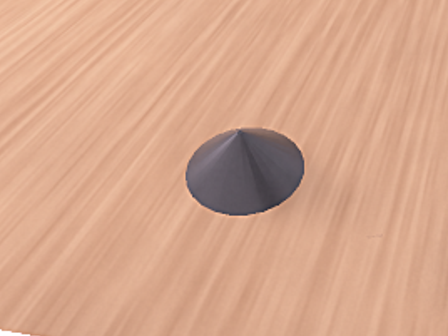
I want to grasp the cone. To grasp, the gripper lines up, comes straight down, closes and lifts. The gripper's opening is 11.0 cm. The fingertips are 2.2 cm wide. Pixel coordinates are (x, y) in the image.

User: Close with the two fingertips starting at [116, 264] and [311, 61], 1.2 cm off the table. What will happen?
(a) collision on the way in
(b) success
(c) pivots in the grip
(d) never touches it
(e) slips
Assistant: e
